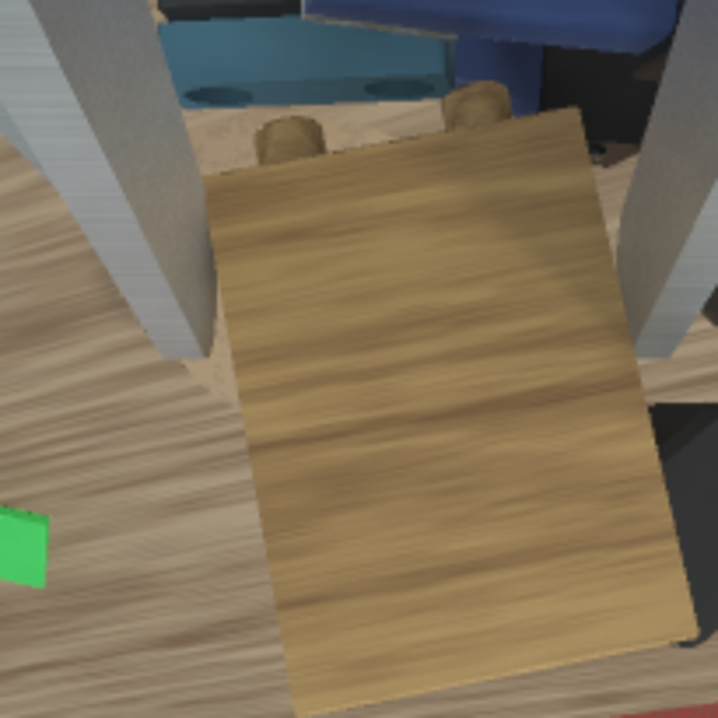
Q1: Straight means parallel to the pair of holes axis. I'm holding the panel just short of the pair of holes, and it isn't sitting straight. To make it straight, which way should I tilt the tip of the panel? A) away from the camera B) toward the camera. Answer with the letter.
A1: B

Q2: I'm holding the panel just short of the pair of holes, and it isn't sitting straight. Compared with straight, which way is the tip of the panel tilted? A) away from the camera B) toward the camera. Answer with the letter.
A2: A

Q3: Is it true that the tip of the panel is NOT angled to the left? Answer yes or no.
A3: no

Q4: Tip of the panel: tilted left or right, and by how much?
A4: Left by 10°

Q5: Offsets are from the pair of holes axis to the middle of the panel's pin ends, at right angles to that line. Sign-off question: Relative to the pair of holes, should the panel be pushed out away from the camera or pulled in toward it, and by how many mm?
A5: Out away from the camera, 6 mm

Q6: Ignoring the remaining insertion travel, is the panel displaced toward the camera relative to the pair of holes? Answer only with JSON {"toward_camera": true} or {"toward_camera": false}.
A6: {"toward_camera": true}

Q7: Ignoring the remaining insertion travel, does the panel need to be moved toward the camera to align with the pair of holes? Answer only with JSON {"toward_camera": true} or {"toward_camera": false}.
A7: {"toward_camera": false}

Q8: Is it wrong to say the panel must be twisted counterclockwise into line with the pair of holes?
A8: No

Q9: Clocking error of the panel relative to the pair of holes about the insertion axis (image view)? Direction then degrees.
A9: CW 9 deg

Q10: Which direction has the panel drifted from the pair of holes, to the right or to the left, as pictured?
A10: It has drifted to the right.

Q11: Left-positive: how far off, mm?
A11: -8 mm

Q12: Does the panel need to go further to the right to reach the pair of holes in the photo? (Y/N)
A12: N
